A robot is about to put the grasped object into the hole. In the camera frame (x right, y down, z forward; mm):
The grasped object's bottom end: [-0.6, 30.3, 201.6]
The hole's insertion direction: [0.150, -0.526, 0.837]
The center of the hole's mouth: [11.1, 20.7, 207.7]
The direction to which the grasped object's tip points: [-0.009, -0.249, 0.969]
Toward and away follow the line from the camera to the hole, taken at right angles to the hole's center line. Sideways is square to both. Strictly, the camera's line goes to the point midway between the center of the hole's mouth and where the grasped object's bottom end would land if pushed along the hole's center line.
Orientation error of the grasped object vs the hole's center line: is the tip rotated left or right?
Left

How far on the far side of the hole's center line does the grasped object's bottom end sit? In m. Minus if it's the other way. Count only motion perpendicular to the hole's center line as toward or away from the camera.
0.0062

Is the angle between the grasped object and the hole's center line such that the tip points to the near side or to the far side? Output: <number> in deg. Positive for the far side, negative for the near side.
19.0

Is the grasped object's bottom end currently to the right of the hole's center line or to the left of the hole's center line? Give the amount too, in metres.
Left, 0.0092 m
